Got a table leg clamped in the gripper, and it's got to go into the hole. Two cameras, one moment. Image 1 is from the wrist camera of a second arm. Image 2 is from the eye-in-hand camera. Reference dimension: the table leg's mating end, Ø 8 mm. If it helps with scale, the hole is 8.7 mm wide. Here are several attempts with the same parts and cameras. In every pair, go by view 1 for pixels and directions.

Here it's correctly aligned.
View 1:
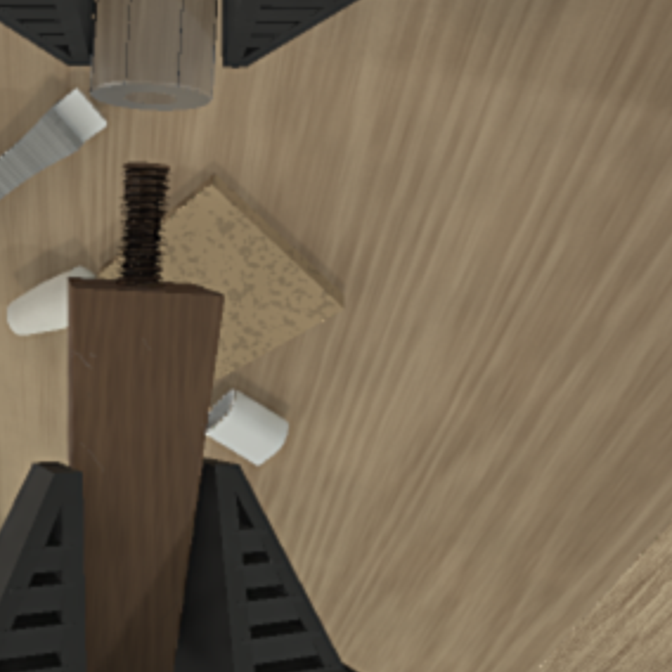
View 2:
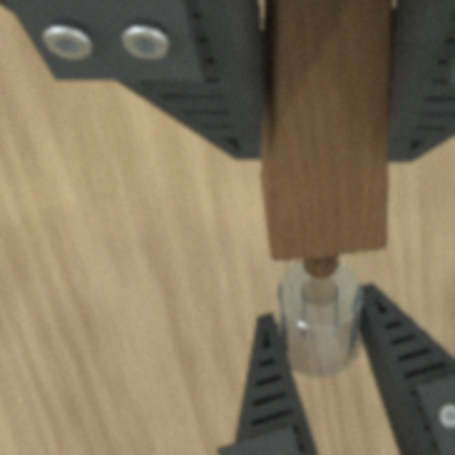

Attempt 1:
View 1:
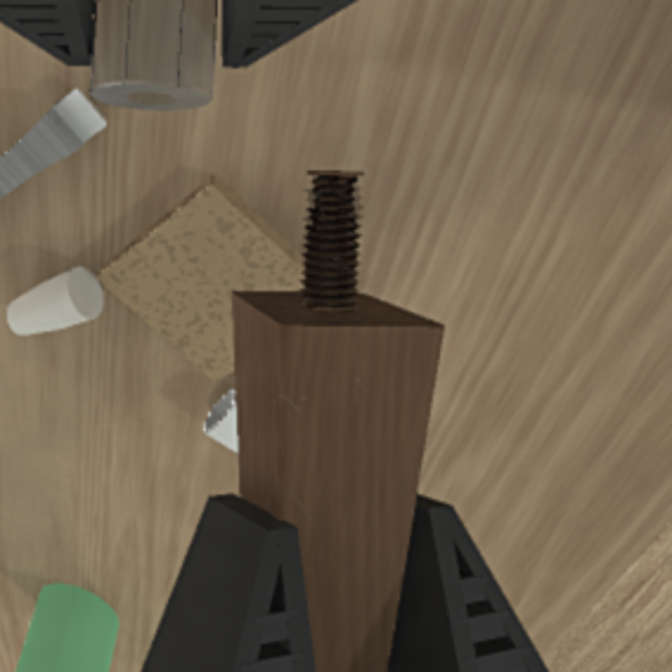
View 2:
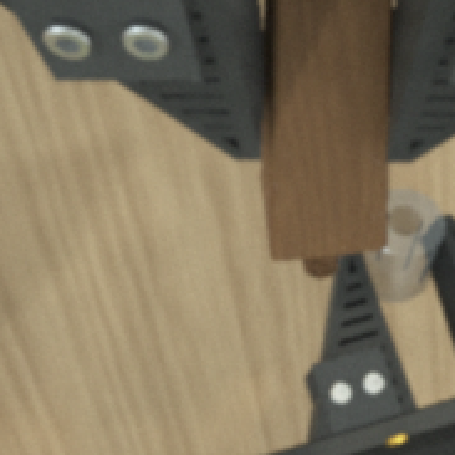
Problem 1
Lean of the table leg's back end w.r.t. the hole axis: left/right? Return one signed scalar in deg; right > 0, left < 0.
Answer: 0

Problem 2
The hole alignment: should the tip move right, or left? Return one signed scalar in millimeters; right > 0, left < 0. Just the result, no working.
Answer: -27.6

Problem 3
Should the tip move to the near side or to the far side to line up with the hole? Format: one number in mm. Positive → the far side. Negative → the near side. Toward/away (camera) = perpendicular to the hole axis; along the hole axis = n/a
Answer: 8.6

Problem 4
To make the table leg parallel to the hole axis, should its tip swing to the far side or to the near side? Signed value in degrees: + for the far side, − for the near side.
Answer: 6
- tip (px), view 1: (335, 171)

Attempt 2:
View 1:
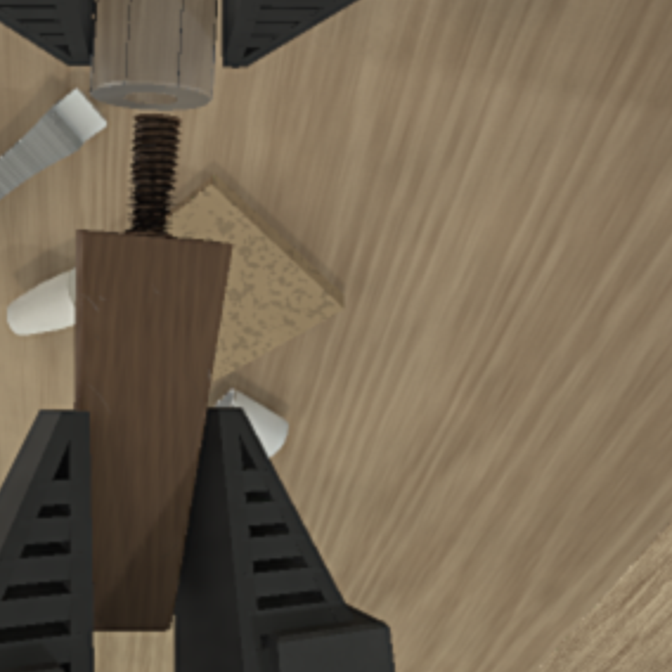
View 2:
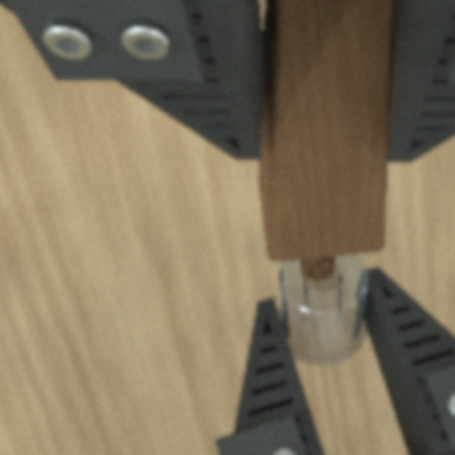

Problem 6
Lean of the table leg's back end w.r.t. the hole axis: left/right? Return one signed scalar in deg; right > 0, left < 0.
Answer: -1

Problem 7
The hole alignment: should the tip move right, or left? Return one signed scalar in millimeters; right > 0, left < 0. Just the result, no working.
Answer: -1.3

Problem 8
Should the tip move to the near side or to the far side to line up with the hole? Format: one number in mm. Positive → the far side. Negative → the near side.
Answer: -0.4

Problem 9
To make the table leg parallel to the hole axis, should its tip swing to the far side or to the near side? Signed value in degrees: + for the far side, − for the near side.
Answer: 1
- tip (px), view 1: (157, 117)

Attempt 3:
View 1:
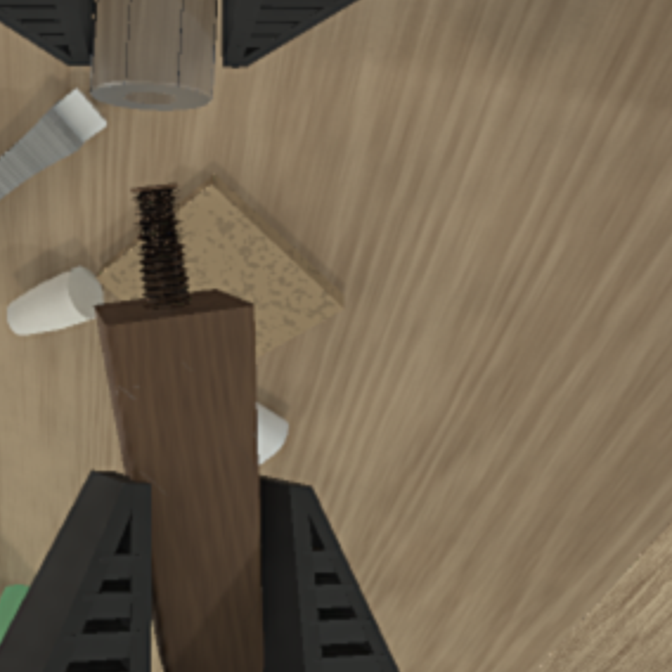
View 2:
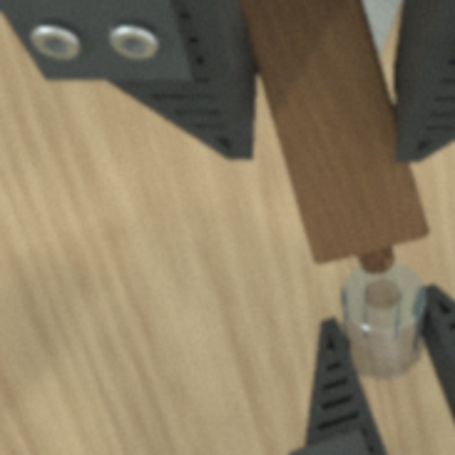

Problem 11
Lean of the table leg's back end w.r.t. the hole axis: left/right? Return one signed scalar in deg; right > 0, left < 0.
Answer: 10

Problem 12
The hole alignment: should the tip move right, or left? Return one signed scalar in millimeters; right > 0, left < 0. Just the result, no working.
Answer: -1.4

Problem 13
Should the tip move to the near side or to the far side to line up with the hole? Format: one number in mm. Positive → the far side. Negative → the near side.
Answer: -0.5

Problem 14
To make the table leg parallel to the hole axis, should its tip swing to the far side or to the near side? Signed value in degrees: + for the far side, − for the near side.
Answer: 3
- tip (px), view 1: (154, 186)
